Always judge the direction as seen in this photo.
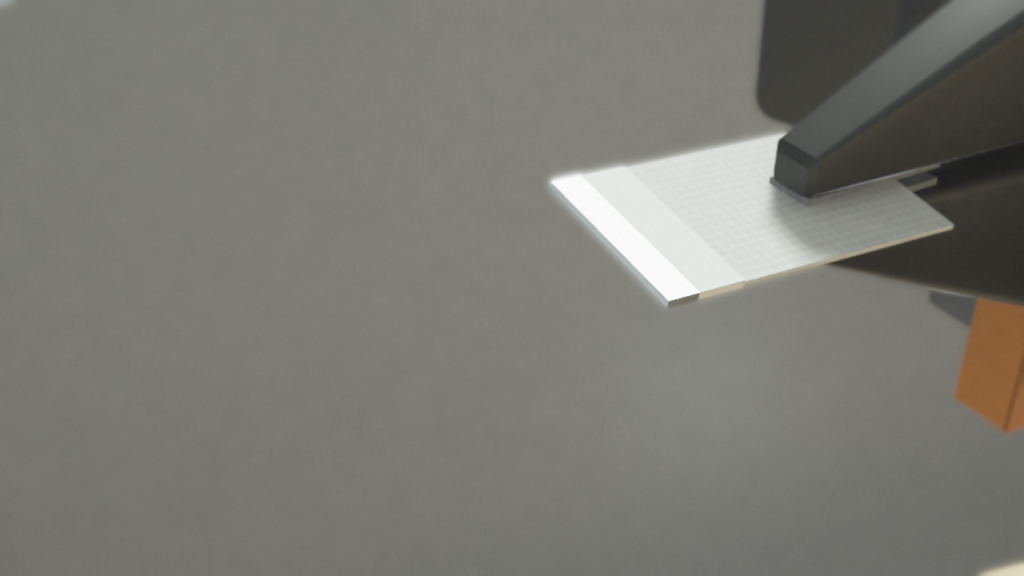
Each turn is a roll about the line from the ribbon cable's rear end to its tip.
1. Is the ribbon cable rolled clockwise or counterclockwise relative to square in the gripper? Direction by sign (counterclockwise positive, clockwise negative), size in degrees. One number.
-7.1
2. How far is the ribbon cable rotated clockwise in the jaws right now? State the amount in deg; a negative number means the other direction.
7.1
